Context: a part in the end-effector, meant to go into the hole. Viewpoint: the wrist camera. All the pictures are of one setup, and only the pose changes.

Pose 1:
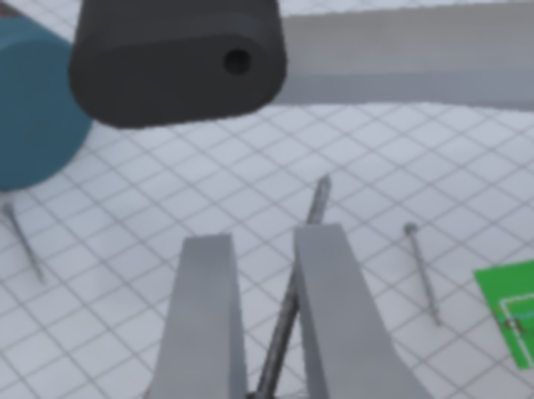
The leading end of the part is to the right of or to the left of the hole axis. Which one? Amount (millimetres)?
9.2 mm right
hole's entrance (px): (237, 62)
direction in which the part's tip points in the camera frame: [0.18, -0.57, 0.80]

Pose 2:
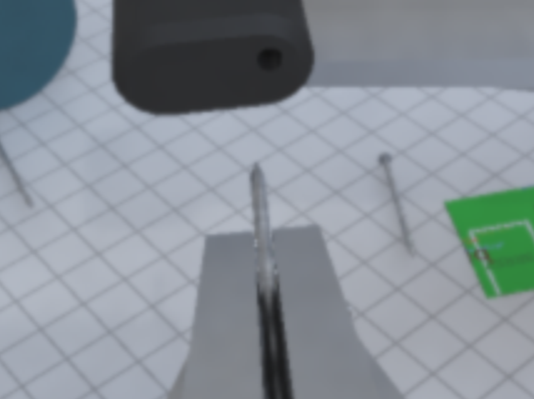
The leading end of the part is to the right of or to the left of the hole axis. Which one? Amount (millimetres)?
3.8 mm left
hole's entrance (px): (270, 59)
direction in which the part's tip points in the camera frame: [-0.09, -0.64, 0.77]

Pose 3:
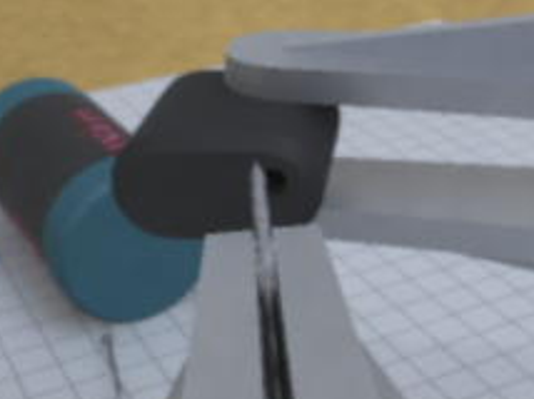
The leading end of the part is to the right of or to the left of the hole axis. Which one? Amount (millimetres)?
2.8 mm left
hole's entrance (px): (272, 182)
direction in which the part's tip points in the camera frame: [-0.09, -0.64, 0.77]

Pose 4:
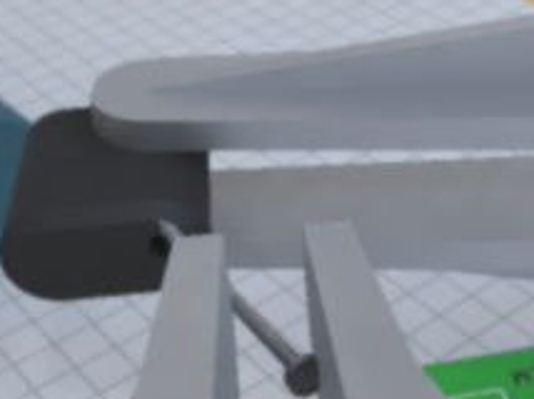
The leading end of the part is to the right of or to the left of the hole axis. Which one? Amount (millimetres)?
0.5 mm left
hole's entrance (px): (162, 246)
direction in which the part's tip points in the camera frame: [-0.44, -0.34, 0.83]
